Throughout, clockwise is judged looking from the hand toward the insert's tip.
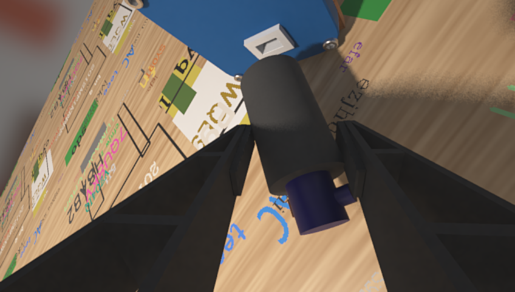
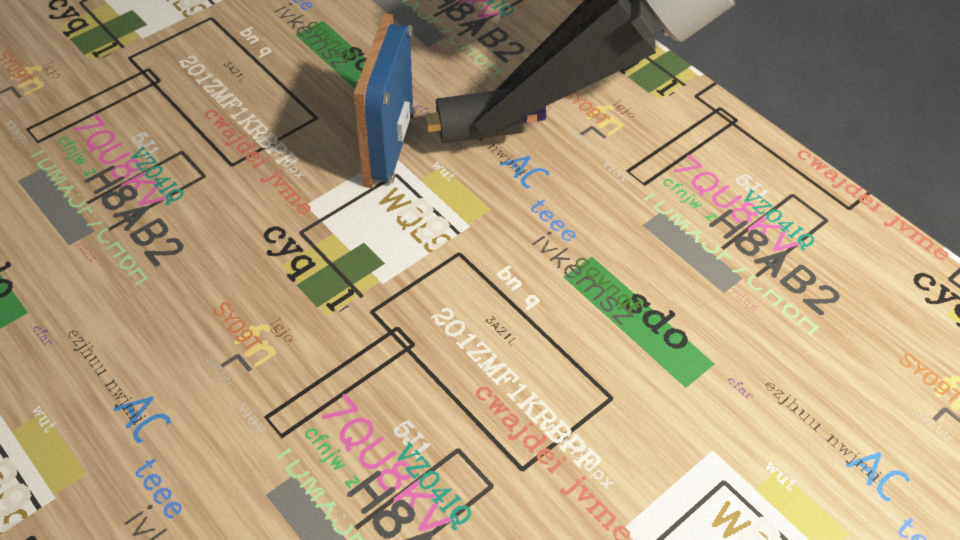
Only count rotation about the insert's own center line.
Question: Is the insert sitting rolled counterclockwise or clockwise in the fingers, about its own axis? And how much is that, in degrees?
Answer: 28.2° counterclockwise
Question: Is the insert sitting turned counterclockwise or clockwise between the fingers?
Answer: counterclockwise
